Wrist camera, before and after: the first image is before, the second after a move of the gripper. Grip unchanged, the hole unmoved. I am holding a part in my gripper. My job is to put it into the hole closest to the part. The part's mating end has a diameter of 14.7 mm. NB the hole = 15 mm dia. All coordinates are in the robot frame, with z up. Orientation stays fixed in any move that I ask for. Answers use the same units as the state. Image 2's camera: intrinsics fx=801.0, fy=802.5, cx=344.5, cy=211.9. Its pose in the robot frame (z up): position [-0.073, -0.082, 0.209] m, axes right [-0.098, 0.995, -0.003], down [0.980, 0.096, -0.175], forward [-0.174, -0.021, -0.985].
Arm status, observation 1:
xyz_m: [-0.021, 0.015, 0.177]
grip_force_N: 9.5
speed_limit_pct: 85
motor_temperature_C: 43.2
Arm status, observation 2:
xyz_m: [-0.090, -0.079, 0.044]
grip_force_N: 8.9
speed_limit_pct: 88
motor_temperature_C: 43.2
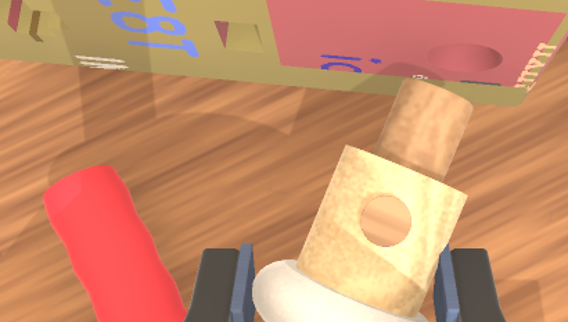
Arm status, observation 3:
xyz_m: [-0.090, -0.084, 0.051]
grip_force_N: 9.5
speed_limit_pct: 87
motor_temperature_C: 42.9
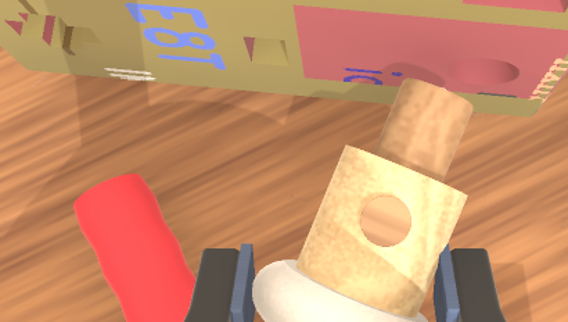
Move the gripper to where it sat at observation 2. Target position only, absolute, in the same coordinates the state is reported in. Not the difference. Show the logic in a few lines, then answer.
Now at [-0.090, -0.084, 0.051]
Move by [0.000, 0.005, -0.007]
x: -0.090 + 0.000 = -0.090
y: -0.084 + 0.005 = -0.079
z: 0.051 - 0.007 = 0.044
Answer: [-0.090, -0.079, 0.044]
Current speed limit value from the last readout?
87%
